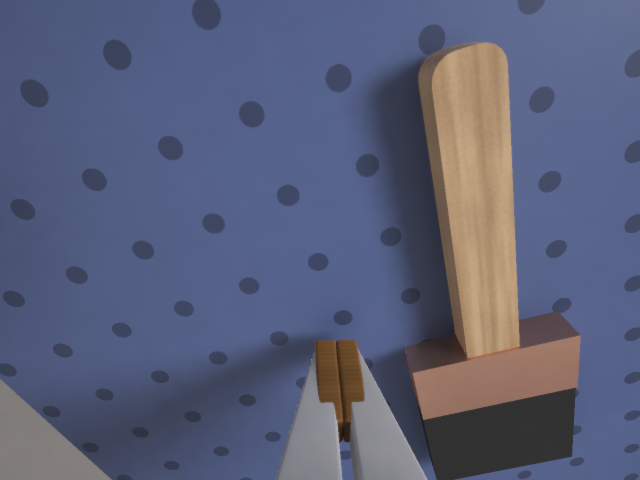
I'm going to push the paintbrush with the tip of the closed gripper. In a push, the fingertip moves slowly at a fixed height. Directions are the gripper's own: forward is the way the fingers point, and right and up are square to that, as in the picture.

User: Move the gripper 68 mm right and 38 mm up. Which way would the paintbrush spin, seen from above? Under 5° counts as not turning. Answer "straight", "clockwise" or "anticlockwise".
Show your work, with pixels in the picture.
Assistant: The push goes from (335, 349) to (555, 253).
In the picture, it goes mostly right.
The center of mass is at (487, 353).
The push's line passes above the center of mass.
Pushing right, above the center of mass, turns it clockwise.
Answer: clockwise

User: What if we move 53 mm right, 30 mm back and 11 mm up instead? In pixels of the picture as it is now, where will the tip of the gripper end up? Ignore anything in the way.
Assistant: (533, 393)
